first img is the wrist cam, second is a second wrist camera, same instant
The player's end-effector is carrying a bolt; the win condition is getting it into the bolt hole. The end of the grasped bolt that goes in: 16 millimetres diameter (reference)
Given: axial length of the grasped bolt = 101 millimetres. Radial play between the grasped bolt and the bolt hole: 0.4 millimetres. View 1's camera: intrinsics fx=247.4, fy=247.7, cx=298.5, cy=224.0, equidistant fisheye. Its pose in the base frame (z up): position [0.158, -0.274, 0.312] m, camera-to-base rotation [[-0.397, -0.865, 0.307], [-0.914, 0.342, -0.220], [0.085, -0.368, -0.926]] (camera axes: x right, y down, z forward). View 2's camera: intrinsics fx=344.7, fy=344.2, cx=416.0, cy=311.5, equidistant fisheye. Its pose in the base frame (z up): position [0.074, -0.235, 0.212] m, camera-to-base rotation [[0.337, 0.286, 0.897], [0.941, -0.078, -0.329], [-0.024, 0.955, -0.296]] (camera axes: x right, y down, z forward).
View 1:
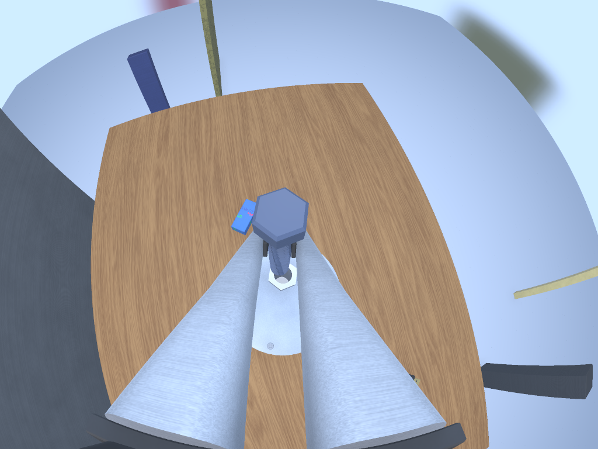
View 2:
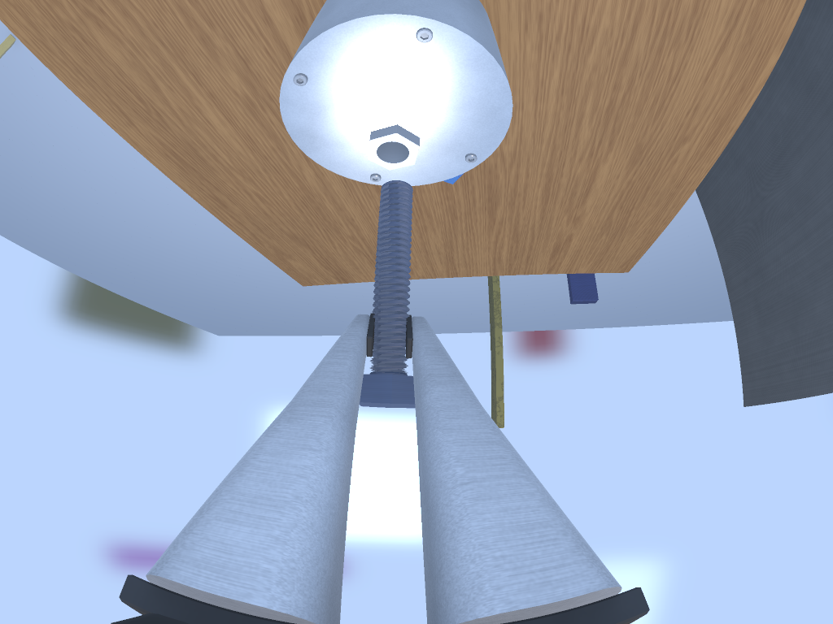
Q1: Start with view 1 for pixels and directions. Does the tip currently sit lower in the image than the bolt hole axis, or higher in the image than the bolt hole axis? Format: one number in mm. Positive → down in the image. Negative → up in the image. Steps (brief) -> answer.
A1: Tip at [279, 266], bolt hole at [282, 274]
Gap along the axis ≈ 21.7 mm
Pushed straight in, it lands at [279, 271]
Its miss has a component of 3.0 px up in the image
Scale that way ≈ 1.06 px/mm
Offset = 3.0 / 1.06 = 2.8 mm
Answer: -2.8
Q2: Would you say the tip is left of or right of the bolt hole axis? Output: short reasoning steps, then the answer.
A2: Tip at [279, 266], bolt hole at [282, 274]
Gap along the axis ≈ 21.7 mm
Pushed straight in, it lands at [279, 271]
Its miss has a component of 3.7 px left
Scale that way ≈ 1.08 px/mm
Offset = 3.7 / 1.08 = 3.4 mm
Answer: Left
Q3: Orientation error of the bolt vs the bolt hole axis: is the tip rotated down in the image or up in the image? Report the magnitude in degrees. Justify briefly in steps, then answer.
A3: Tip at [279, 266]
50 mm back along its center line: [280, 247]
If it were straight, that would be at [280, 250]
The difference has a component of 3.4 px up in the image
At about 1.48 px/mm, that's 3.4 / 1.48 = 2.3 mm
Its back end leans asin(2.3 / 50) = 3° that way, so its tip points down in the image
Answer: 3° down
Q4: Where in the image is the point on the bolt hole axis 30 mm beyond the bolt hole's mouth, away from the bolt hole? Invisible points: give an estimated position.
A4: [283, 268]
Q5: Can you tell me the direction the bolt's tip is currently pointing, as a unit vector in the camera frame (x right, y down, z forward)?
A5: [-0.08, 0.41, 0.91]
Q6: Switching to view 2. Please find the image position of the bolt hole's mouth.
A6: [392, 152]
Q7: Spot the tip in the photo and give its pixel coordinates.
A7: [397, 188]
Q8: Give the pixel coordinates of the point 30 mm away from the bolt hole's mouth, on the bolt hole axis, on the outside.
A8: [389, 198]
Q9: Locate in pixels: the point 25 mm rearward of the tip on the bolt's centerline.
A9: [394, 233]
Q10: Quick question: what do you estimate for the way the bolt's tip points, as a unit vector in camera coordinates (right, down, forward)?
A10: [0.02, -0.97, 0.25]
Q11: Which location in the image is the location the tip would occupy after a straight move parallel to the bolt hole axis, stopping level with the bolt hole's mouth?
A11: [399, 156]
